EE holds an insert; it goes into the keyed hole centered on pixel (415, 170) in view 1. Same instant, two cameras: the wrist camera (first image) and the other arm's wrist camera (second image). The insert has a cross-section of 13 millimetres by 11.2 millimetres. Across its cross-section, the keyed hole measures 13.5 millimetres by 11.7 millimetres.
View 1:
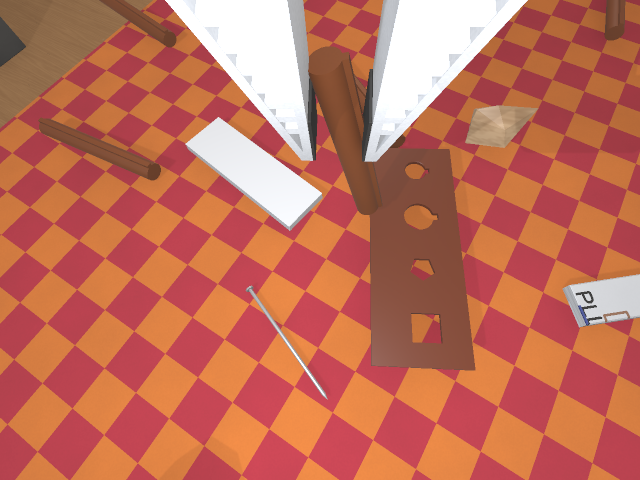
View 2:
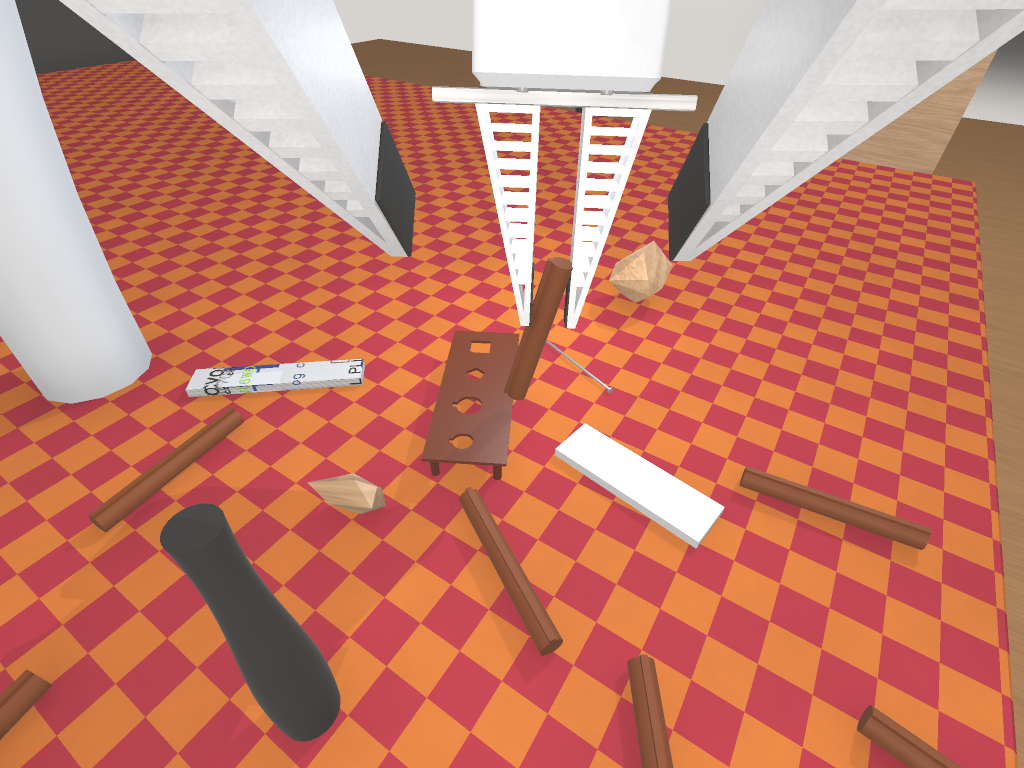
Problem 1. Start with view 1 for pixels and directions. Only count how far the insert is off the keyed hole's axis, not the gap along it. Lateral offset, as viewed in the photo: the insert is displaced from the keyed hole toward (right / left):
Left

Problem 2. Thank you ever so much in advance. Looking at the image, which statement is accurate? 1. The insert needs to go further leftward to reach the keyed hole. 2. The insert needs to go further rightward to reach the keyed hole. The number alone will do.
2

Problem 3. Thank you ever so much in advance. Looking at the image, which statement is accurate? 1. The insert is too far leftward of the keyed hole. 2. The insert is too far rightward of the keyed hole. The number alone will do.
1

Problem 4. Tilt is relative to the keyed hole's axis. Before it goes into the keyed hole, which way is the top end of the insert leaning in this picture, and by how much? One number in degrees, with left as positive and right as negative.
13°

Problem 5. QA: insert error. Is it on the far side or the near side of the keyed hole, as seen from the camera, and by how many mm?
Near side, 36.6 mm

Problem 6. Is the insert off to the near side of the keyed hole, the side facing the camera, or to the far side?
near
